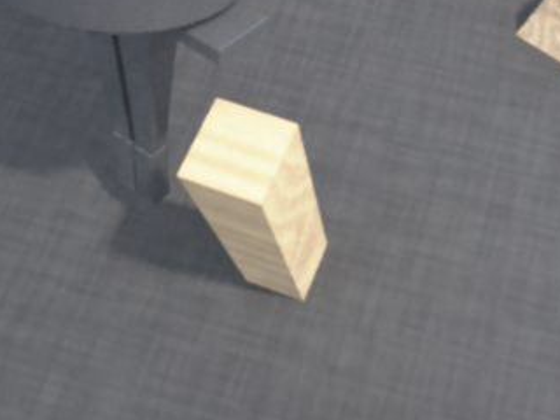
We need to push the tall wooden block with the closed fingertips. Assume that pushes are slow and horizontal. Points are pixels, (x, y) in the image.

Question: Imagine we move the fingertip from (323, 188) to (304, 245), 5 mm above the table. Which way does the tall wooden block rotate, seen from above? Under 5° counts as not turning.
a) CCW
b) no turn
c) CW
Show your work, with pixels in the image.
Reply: In the image, it goes mostly down.
The center of mass is at (267, 216). Projected to the push's height, it's at (285, 258).
The push's line passes right of the center of mass.
Pushing down, right of the center of mass, turns it clockwise.
Answer: c
